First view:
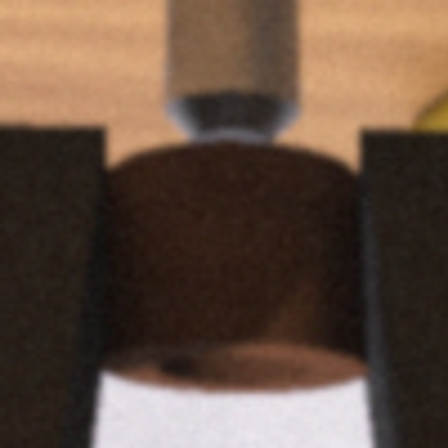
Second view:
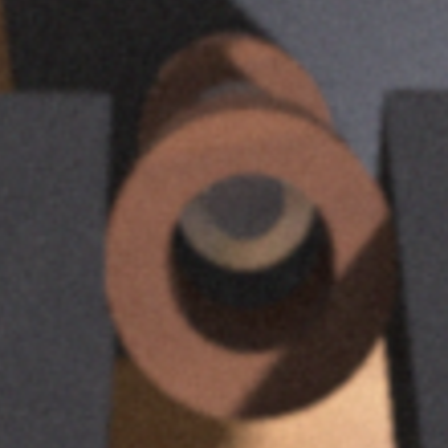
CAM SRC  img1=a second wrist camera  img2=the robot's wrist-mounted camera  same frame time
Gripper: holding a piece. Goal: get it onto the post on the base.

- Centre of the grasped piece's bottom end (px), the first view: (233, 176)
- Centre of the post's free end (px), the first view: (232, 142)
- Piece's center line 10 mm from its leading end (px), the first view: (233, 338)
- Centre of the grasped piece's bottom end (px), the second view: (246, 227)
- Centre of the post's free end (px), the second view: (245, 199)
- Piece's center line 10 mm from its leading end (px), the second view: (250, 256)
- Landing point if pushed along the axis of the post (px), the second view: (245, 221)
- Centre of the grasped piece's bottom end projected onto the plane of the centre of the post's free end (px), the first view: (233, 136)
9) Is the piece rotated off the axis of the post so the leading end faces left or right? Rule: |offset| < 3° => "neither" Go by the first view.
neither
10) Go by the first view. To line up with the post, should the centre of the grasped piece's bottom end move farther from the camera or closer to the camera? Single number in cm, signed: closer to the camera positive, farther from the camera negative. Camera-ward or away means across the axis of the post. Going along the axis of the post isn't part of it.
-0.1
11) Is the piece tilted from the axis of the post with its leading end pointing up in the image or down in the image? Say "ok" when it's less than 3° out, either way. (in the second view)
ok
